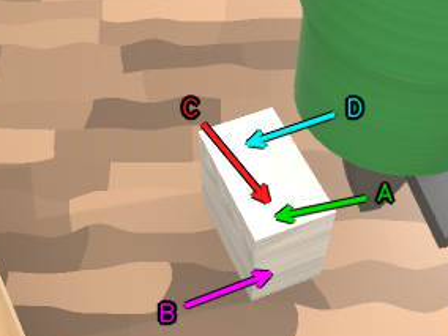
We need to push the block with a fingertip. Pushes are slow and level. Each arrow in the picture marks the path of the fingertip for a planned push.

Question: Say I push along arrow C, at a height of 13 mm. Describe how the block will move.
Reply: It slides, and turns clockwise by about 10° (seen from above).

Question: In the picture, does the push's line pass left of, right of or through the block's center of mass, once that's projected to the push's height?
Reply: Right of it

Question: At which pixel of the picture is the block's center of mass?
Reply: (261, 206)

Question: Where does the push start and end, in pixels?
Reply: From (204, 125) to (266, 200)
